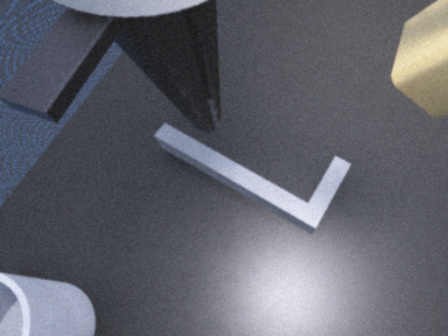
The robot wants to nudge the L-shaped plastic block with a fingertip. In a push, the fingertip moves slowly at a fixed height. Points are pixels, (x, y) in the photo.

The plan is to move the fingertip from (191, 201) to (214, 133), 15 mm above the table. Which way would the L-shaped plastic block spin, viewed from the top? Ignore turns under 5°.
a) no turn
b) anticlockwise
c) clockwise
c
